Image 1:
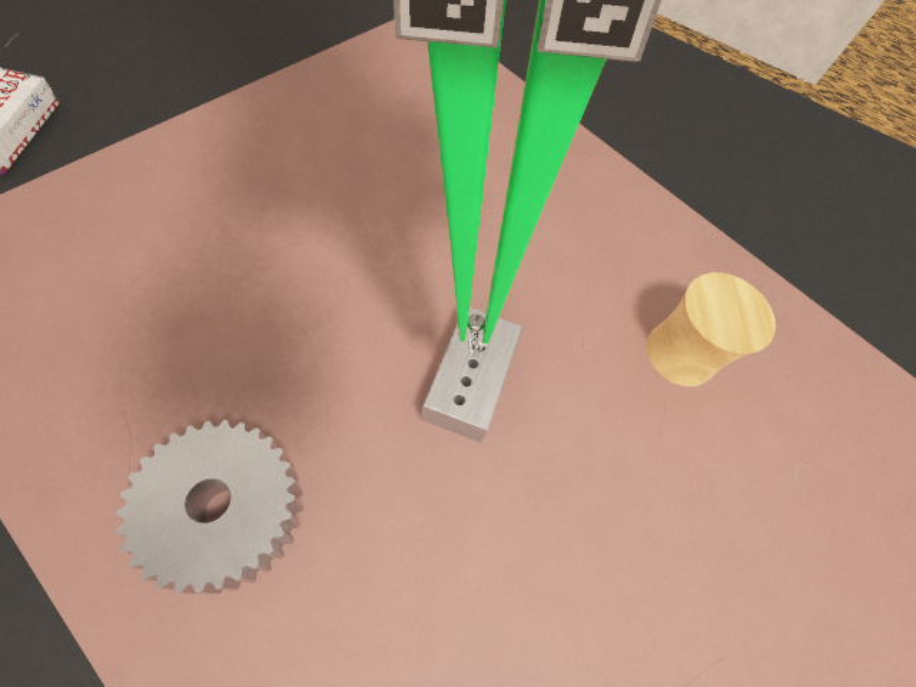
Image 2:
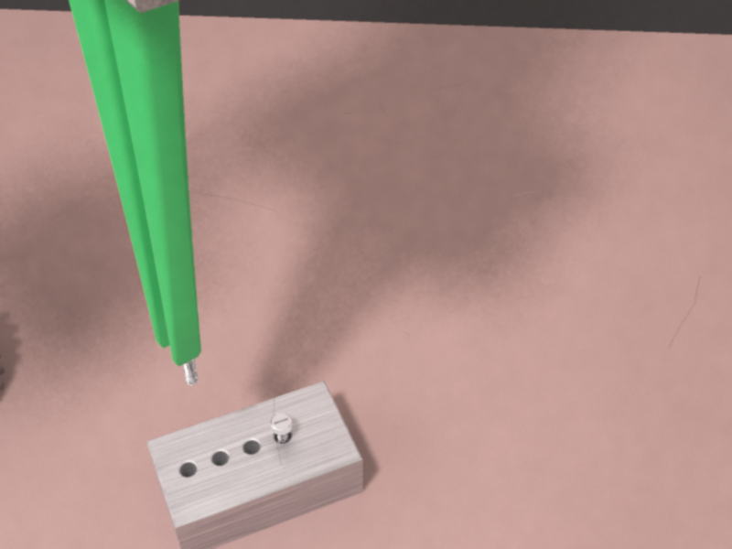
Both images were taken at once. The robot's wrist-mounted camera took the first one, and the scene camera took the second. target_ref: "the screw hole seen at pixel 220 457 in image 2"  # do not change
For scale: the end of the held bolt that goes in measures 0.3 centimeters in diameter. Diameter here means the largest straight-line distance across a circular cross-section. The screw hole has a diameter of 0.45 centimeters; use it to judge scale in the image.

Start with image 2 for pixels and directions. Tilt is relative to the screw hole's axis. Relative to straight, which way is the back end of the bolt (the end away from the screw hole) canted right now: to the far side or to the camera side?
Far side

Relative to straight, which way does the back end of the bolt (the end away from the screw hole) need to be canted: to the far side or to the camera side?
Camera side

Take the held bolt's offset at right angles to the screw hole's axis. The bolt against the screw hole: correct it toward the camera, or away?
toward the camera

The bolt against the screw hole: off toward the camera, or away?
away
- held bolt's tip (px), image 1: x=472, y=348
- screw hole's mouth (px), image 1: x=466, y=381
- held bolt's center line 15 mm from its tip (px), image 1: x=475, y=326
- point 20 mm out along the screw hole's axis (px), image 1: x=473, y=361
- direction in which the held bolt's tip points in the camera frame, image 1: [-0.05, 0.51, 0.86]
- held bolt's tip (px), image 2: x=192, y=380
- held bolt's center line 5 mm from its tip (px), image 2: x=189, y=367
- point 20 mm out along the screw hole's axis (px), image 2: x=212, y=416
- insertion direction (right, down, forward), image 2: [0.00, 0.66, 0.75]
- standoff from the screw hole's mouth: 34.6 mm
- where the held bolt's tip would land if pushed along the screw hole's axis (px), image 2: x=207, y=455
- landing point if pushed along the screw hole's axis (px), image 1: x=460, y=385

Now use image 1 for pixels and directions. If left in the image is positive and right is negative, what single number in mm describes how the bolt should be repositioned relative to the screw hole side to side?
-2.0 mm

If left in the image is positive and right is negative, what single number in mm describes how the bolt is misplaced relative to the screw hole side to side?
+2.0 mm
